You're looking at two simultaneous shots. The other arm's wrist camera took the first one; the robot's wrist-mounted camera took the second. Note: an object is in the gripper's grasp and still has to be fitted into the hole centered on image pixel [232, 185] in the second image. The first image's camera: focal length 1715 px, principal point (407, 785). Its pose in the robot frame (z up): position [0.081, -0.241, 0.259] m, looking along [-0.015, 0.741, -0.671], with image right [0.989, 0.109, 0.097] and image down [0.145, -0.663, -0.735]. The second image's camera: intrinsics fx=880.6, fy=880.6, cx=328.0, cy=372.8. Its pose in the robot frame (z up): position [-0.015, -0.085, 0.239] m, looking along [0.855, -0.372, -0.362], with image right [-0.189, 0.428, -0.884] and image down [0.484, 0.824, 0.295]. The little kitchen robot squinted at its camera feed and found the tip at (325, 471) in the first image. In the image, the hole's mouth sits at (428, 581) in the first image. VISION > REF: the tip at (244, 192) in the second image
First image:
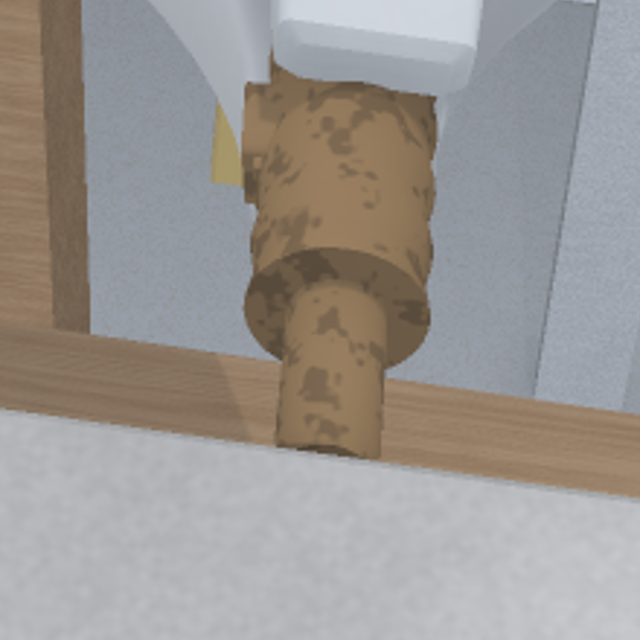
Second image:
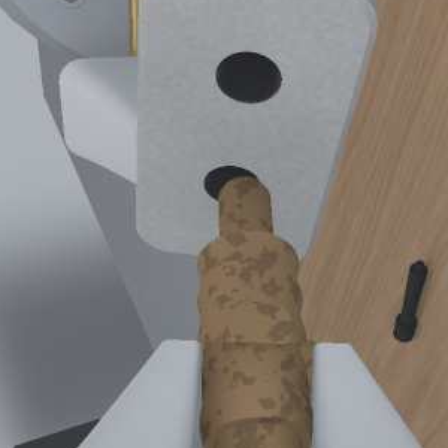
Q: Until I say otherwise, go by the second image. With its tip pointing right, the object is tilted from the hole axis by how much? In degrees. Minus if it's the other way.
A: -5

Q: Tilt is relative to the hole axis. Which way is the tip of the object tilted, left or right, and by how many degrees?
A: Left, 5 degrees

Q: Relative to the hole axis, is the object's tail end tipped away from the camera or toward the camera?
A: Toward

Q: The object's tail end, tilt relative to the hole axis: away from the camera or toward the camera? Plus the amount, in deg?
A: Toward, 5 degrees

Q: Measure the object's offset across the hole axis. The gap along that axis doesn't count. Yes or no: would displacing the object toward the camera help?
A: No
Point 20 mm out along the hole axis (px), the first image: (470, 308)
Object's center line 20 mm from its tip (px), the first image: (343, 227)
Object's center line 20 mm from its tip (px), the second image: (251, 315)
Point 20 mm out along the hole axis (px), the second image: (224, 306)
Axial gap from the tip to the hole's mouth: 0.0072 m
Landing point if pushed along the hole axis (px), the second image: (246, 149)
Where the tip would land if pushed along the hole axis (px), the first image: (306, 573)
